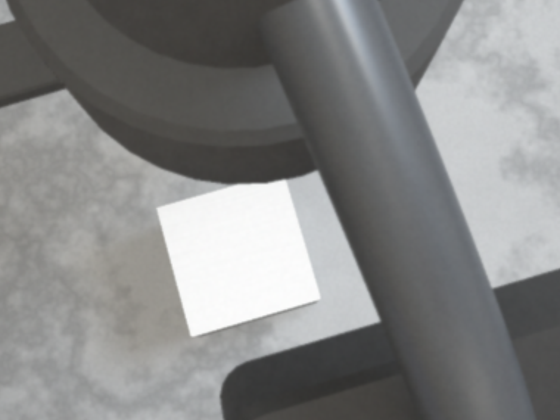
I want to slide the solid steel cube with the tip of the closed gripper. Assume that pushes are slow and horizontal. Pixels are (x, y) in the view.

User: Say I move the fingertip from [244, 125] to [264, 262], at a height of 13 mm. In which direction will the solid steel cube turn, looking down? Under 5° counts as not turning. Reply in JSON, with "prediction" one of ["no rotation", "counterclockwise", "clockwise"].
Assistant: {"prediction": "clockwise"}

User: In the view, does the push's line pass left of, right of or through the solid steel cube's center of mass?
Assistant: Right of it

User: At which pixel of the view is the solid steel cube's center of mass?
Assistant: [240, 258]

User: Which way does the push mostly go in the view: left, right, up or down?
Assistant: down
